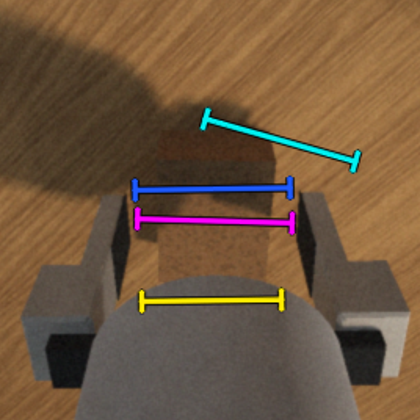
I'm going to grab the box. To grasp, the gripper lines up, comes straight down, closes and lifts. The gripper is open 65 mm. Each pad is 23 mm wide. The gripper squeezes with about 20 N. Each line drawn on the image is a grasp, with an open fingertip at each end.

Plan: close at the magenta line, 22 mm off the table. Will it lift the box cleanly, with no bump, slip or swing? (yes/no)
yes
